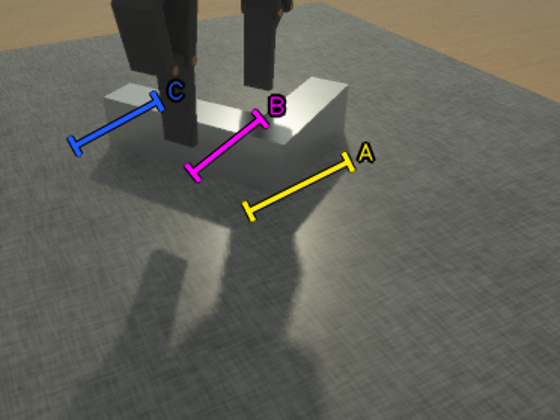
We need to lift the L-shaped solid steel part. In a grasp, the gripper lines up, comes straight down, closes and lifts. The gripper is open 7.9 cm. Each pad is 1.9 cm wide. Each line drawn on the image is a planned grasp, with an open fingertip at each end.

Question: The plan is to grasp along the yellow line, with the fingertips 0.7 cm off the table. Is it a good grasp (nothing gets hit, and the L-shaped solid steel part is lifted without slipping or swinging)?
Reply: No.
